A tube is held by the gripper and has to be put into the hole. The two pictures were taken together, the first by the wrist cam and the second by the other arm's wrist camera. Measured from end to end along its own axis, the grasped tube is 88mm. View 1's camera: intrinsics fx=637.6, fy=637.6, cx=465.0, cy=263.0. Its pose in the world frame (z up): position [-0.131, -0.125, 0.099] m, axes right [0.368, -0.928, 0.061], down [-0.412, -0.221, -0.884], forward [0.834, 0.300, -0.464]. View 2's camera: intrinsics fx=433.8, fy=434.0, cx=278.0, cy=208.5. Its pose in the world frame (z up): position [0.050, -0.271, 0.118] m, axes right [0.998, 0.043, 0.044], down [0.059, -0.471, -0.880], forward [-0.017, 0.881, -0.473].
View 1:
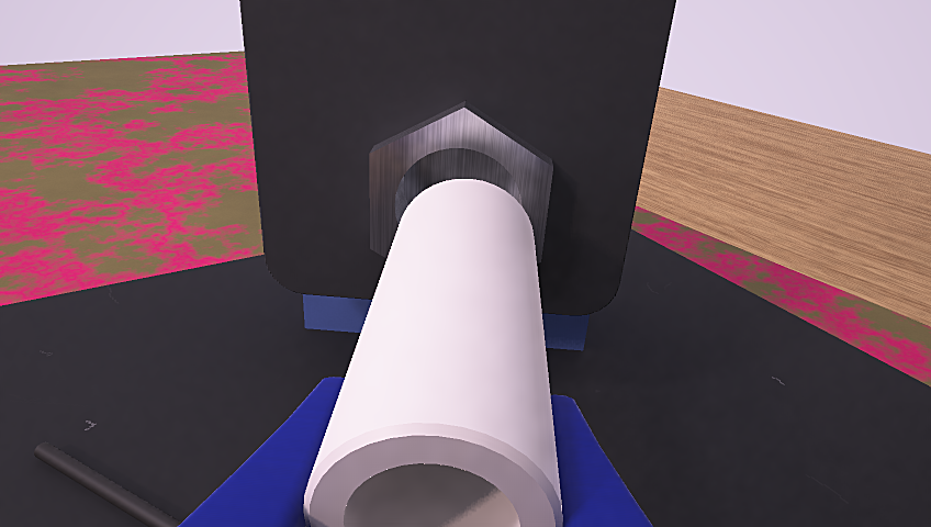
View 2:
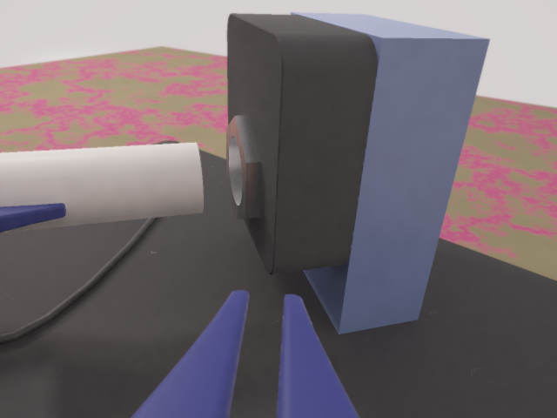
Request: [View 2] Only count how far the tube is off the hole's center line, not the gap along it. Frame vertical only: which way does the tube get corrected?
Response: Toward the top
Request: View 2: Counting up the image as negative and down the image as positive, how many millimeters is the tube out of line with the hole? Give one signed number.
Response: +2 mm
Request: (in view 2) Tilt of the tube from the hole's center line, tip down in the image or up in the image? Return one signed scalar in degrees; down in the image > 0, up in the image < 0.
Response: 0
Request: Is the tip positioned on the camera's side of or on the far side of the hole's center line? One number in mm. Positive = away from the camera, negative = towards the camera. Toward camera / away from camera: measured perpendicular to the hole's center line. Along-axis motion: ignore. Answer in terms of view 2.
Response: -2
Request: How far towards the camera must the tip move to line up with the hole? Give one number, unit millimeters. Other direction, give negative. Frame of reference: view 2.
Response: -2
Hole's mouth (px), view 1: (458, 209)
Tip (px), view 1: (465, 243)
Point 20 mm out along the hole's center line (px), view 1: (453, 240)
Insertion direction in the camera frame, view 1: [0.05, -0.46, 0.89]
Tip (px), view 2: (198, 178)
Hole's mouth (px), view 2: (235, 170)
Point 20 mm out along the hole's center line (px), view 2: (195, 173)
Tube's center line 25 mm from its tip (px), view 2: (146, 181)
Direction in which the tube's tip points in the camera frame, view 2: [0.96, -0.10, 0.27]
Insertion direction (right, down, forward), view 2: [0.96, -0.10, 0.27]
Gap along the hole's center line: 19 mm
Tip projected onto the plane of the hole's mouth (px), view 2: (236, 175)
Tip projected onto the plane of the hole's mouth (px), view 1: (468, 214)
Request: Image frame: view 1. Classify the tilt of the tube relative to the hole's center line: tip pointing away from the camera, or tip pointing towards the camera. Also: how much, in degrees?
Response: 0°
